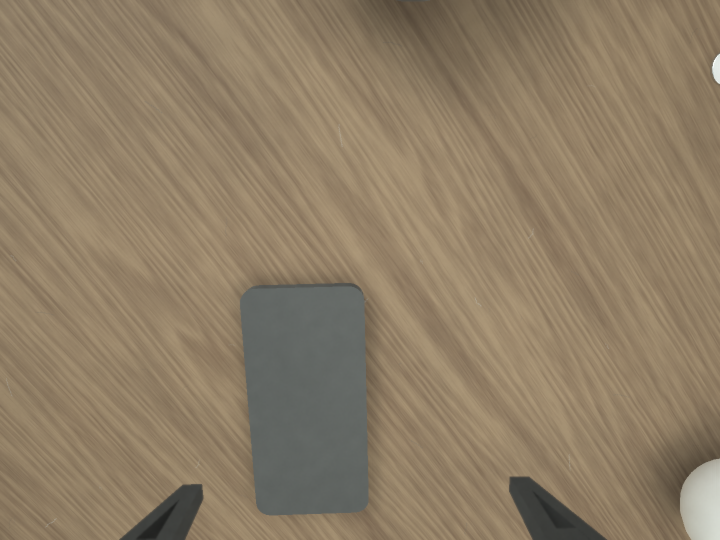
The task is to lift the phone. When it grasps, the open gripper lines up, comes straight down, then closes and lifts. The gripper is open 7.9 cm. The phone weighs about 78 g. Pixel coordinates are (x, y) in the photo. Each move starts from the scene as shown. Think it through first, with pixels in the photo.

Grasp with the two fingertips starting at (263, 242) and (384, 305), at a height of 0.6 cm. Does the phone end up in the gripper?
Way in: clear.
The fingers overlap it by 0.3 cm from their tips.
They only catch its edge, so the first finger pushes it aside.
Answer: No

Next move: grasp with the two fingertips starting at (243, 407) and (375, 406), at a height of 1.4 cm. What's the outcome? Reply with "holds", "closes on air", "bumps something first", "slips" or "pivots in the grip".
Way in: clear.
Between the pads: nothing. They close 0.5 cm short of it.
Answer: closes on air
